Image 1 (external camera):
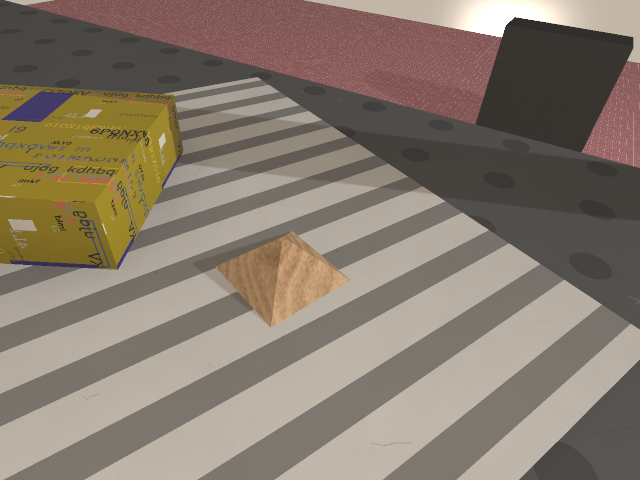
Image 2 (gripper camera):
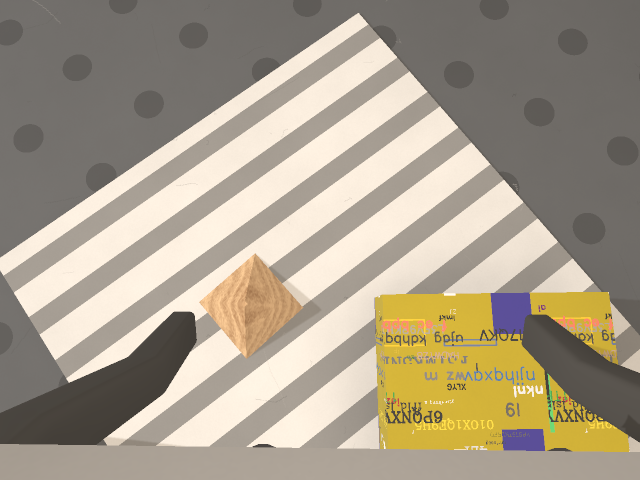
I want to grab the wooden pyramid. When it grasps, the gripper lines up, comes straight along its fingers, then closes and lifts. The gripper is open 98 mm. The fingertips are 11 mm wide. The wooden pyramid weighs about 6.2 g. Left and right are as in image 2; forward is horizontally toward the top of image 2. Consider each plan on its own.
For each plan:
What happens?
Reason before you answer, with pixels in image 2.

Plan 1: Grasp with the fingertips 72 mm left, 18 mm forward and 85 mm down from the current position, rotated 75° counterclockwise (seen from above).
Open fingertips: [170, 385] and [231, 197]
Their height above the table: 16 mm
Way in: clear.
Between the pads: nothing. They close 7 mm to the side of it.
Answer: The fingers miss it, and close on air.

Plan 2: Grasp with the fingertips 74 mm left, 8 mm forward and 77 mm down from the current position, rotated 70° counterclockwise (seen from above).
Open fingertips: [150, 408] and [233, 215]
Their height above the table: 24 mm
Way in: clear.
Between the pads: nothing. They close 13 mm to the side of it.
Answer: The fingers miss it, and close on air.
